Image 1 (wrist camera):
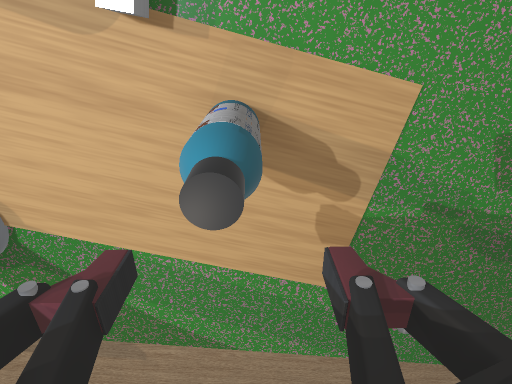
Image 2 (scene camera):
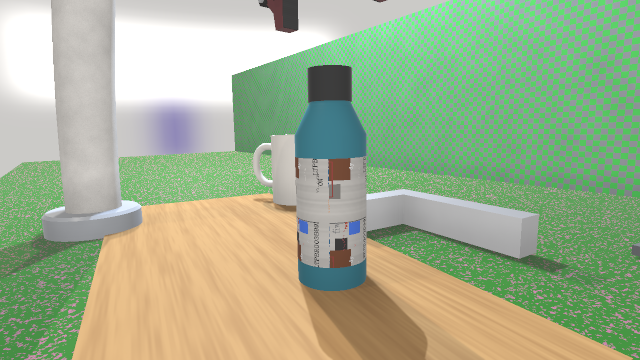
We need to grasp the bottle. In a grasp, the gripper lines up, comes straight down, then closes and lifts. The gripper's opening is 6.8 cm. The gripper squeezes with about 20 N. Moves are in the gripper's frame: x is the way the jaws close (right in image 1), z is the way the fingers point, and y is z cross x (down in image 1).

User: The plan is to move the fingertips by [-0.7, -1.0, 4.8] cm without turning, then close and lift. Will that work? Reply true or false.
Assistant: true

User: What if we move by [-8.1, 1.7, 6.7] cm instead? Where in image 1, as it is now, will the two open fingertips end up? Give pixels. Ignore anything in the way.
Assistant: [43, 214] and [159, 213]

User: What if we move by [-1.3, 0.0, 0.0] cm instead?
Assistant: [98, 263] and [286, 260]

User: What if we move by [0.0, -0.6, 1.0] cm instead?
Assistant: [141, 232] and [319, 230]

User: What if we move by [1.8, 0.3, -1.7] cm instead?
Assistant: [173, 304] and [390, 301]
